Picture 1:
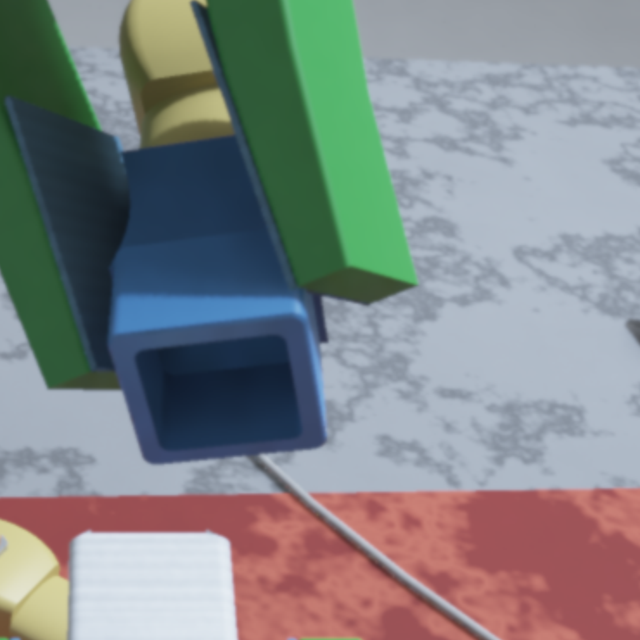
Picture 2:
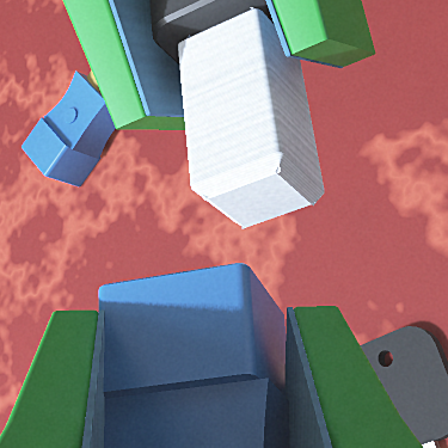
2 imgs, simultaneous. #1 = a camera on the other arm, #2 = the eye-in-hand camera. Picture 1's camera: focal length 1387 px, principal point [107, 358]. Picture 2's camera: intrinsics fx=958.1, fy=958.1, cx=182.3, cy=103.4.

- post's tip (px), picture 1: [147, 568]
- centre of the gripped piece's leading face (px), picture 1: [220, 395]
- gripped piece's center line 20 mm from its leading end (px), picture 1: [221, 254]
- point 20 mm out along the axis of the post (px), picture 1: [143, 403]
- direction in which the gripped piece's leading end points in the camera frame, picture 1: [-0.06, 0.69, -0.72]
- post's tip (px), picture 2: [260, 201]
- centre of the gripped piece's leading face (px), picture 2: [194, 300]
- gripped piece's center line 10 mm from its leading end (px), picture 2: [197, 386]
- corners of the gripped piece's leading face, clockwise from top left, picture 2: [95, 284], [246, 260], [286, 315], [150, 335]
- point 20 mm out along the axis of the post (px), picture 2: [281, 352]
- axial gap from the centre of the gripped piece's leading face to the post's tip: 14.0 mm
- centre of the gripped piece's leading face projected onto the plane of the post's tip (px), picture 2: [185, 196]
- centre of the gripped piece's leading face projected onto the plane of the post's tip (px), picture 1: [230, 515]
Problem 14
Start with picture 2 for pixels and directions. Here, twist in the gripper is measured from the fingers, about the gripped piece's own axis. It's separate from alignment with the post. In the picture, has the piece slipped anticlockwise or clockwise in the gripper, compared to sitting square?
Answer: anticlockwise
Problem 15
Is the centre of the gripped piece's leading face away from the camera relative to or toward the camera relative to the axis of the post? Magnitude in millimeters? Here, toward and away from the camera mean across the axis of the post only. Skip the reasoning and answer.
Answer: 3.5 mm toward
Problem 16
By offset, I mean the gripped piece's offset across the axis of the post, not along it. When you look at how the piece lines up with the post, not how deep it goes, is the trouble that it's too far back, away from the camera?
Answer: No
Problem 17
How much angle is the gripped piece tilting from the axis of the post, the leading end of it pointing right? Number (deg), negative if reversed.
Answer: 3
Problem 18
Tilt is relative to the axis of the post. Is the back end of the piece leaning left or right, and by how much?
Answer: Left, 3°
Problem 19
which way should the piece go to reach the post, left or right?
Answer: right
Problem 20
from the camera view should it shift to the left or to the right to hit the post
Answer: to the right
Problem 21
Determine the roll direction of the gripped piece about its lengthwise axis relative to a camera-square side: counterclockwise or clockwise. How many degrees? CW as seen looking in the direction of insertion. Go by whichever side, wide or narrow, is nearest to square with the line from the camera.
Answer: 18 deg counterclockwise
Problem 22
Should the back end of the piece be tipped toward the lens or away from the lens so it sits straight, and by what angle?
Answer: Toward the lens, 2°
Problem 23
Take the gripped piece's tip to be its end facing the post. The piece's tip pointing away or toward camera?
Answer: toward
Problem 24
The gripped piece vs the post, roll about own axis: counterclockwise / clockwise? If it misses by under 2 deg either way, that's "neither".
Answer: clockwise
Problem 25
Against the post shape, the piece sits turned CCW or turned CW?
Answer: CW
